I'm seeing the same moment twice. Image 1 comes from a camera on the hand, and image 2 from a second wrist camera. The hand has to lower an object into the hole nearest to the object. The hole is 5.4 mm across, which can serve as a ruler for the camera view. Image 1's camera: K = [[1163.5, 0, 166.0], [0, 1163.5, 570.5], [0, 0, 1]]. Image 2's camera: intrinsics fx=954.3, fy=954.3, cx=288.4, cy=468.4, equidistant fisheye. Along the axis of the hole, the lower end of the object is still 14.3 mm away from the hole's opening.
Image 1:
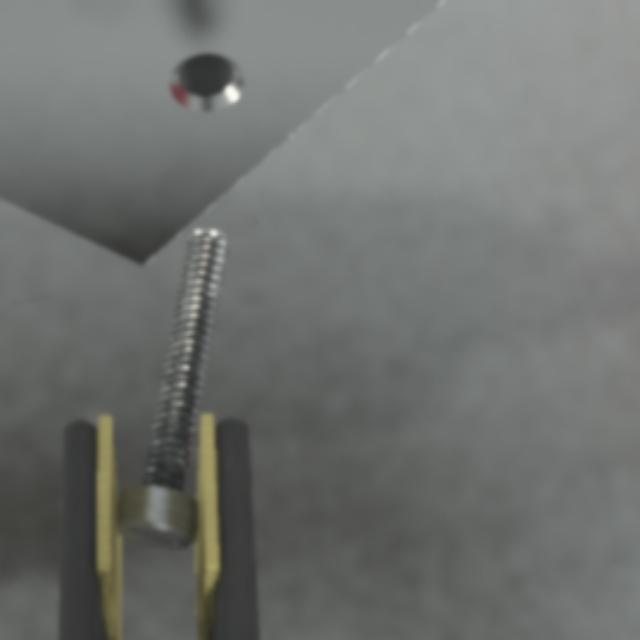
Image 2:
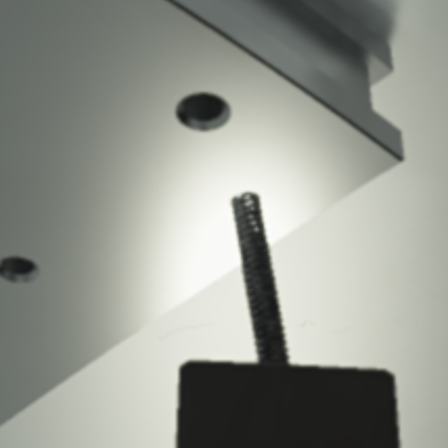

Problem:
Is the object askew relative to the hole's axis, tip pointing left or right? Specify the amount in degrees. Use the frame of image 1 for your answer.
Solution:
Right, 12 degrees

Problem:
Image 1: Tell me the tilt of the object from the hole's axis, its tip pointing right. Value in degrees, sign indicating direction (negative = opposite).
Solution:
12

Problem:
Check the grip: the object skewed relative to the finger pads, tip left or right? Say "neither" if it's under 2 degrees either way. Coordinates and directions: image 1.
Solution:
Right

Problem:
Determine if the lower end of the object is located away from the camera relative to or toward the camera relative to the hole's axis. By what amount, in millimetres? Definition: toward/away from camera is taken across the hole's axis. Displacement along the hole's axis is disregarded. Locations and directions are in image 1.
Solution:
Away, 5.5 mm

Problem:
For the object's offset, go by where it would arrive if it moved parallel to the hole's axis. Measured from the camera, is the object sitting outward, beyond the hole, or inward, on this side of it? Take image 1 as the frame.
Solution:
Outward

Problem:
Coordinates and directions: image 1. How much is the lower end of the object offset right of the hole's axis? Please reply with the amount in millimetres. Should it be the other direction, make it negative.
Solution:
-0.3

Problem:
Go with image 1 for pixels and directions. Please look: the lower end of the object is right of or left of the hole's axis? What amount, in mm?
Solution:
Left, 0.3 mm

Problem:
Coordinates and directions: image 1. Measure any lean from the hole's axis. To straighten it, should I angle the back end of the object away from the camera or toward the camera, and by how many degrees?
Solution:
Toward the camera, 10 degrees

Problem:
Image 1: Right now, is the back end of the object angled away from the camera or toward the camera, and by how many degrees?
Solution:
Away from the camera, 10 degrees

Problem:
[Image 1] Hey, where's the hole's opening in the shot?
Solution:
(206, 83)

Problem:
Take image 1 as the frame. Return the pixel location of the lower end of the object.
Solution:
(209, 238)

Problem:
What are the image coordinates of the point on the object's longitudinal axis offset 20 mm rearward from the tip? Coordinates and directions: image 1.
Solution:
(173, 432)

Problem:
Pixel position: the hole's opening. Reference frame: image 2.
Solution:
(203, 112)

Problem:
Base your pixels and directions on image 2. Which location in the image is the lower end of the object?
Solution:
(244, 198)

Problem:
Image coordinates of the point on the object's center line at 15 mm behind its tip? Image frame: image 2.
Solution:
(265, 312)

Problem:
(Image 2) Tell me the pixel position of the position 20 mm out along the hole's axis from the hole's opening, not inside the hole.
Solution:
(197, 232)

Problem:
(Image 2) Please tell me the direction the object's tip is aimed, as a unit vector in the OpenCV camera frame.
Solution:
[-0.17, -0.96, 0.20]

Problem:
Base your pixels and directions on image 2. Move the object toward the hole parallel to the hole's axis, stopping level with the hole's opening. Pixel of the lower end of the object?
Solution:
(246, 114)

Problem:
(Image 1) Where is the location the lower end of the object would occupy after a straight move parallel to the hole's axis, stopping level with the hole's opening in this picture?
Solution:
(205, 125)

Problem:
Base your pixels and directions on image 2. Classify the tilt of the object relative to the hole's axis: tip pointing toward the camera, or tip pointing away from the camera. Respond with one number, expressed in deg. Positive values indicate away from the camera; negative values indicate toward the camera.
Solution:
-12
